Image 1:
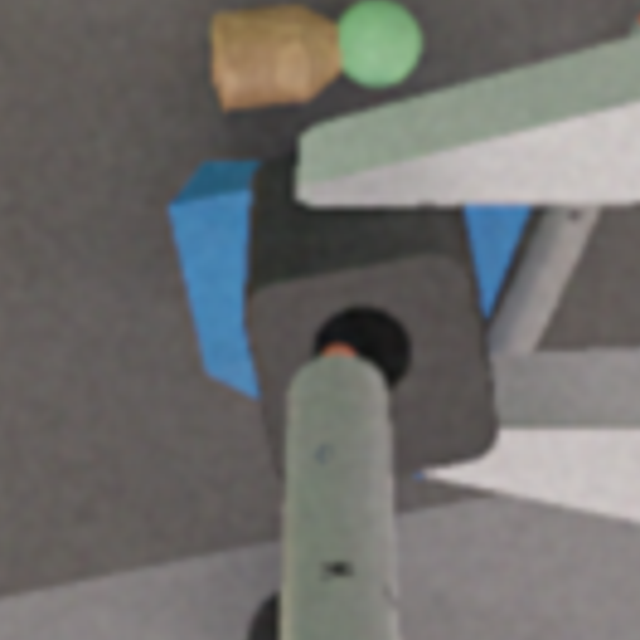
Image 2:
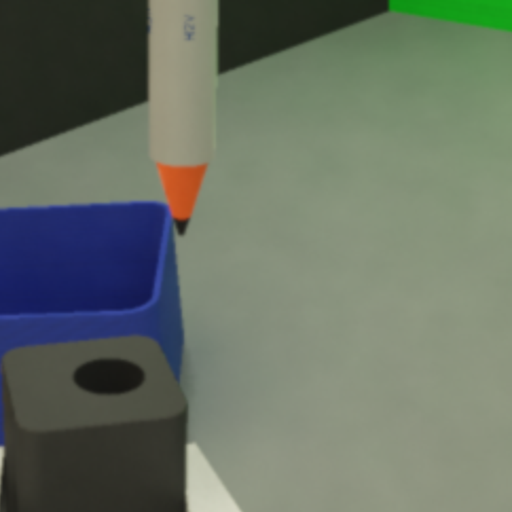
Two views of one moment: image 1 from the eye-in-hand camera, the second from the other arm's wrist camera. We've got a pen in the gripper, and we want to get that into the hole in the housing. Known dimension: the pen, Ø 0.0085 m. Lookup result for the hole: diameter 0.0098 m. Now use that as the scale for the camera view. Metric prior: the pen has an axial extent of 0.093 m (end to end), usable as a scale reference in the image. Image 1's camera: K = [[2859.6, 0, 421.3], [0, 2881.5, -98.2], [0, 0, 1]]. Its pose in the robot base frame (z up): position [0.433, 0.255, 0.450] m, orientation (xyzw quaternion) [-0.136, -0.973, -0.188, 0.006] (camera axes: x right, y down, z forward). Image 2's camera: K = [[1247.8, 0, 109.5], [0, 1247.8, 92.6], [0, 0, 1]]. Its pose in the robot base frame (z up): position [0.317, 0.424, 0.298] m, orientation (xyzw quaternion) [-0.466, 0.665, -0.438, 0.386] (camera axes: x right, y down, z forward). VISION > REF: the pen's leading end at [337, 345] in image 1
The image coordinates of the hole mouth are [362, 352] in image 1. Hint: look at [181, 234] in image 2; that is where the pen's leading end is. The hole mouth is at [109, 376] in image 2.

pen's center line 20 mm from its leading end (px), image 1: [338, 448]
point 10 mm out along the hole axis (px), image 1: [363, 398]
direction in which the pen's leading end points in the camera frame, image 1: [-0.03, -0.27, 0.96]
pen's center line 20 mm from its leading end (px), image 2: [182, 89]
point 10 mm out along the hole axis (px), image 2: [108, 309]
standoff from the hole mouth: 20 mm
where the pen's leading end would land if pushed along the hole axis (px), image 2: [180, 366]
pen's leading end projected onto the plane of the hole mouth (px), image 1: [336, 258]

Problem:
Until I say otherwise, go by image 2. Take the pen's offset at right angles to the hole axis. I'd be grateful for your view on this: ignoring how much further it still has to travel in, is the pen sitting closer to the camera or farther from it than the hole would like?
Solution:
farther

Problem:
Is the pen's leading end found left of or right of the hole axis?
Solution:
right
